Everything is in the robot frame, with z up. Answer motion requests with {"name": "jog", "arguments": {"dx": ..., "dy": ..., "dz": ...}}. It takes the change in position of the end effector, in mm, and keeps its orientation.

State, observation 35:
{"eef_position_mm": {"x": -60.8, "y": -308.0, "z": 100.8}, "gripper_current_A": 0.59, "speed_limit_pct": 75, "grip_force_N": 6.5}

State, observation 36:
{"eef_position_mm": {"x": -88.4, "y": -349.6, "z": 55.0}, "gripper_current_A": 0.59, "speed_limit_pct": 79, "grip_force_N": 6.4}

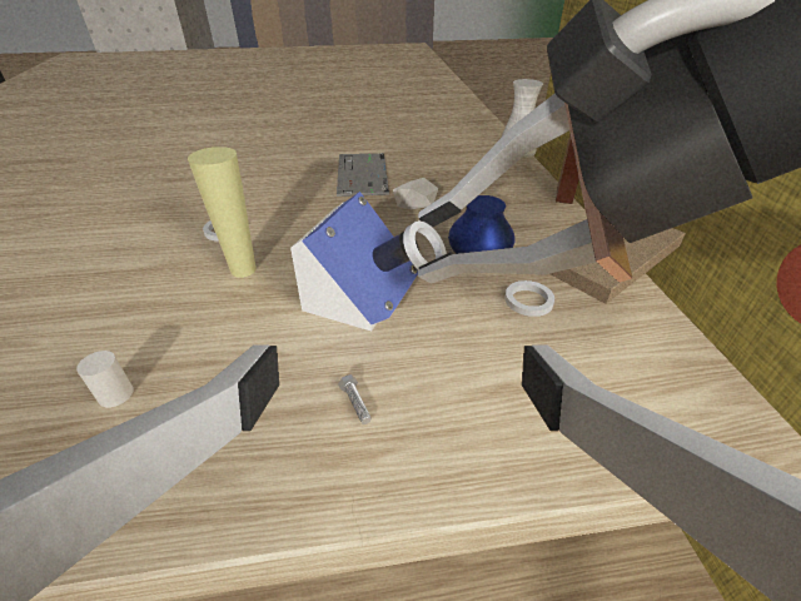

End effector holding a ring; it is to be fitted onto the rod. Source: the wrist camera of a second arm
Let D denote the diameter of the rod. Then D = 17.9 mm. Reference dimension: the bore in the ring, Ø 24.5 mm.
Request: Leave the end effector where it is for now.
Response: {"name": "jog", "arguments": {"dx": 0.0, "dy": 0.0, "dz": 0.0}}

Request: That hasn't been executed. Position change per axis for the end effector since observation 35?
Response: {"x": -27.6, "y": -41.6, "z": -45.8}

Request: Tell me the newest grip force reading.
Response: 6.4 N

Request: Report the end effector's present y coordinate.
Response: -349.6
